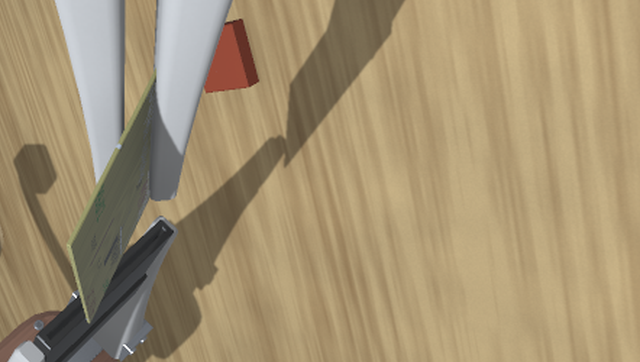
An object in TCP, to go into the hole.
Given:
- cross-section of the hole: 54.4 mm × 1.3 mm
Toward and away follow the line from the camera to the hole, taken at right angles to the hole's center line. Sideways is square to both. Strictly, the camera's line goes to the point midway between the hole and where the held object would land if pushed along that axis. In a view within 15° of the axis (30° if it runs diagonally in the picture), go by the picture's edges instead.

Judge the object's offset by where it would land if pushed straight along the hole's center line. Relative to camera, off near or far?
Far
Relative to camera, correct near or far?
Near
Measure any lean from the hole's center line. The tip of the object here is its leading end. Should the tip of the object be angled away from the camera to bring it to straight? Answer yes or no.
no
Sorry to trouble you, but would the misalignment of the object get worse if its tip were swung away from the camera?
Yes
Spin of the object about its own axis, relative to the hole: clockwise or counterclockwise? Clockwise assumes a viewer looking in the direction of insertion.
Counterclockwise
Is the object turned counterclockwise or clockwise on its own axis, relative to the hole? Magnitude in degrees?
Counterclockwise, 19°
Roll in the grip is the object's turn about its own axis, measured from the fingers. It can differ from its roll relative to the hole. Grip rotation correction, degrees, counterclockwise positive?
+26°
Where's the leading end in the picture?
(127, 241)
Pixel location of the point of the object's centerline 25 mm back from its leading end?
(129, 216)
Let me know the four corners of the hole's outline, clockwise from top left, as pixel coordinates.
(50, 333), (160, 229), (163, 232), (53, 336)
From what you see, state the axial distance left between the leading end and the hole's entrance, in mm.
14.1 mm
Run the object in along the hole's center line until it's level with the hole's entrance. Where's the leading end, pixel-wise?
(116, 260)
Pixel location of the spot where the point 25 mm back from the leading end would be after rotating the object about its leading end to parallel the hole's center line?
(152, 200)
